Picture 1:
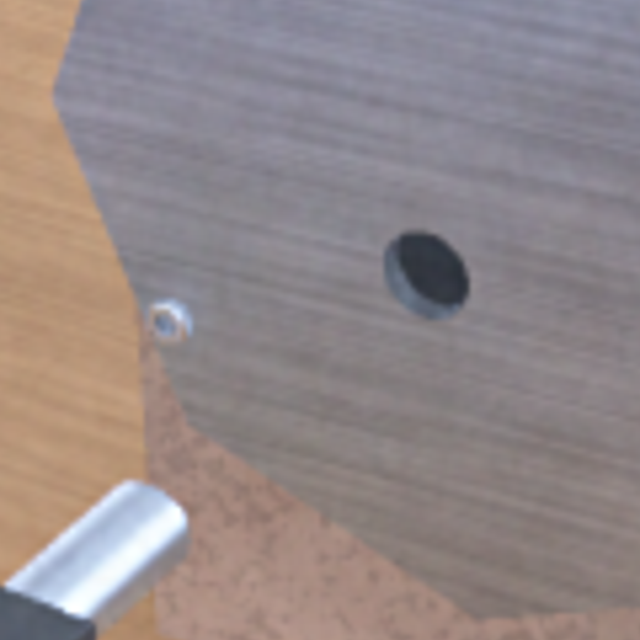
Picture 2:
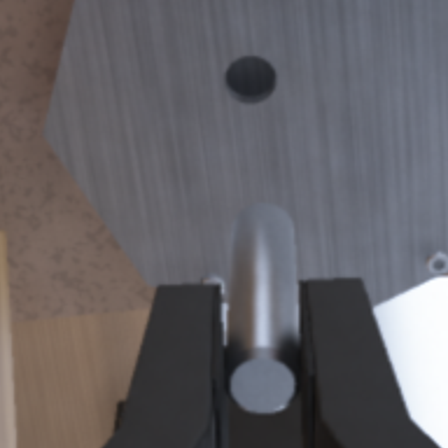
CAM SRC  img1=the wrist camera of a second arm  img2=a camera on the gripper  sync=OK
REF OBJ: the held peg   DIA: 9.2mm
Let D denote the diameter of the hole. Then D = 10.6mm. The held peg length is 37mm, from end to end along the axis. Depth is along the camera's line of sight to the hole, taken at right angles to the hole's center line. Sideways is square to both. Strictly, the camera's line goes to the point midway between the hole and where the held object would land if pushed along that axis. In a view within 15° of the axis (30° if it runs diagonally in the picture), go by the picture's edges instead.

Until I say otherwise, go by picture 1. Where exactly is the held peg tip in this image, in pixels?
[154, 520]

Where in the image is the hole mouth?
[425, 275]

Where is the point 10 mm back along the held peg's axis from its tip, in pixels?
[94, 574]

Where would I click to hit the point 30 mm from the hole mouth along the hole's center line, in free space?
[290, 401]

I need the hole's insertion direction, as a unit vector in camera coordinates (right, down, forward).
[0.46, -0.52, 0.72]

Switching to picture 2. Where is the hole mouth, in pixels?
[250, 80]

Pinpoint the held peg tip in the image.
[262, 227]

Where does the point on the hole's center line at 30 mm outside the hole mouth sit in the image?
[252, 146]

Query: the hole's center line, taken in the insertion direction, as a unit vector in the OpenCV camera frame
[-0.03, -0.36, 0.93]

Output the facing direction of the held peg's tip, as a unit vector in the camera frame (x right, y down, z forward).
[-0.01, -0.33, 0.94]

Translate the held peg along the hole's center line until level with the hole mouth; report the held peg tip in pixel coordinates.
[256, 81]

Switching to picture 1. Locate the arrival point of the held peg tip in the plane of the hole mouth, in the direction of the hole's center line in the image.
[429, 267]

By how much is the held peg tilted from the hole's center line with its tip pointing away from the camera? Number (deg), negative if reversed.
-2.1

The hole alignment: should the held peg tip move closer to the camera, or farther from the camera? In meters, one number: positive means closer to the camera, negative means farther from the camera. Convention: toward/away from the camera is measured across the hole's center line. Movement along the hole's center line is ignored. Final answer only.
-0.001
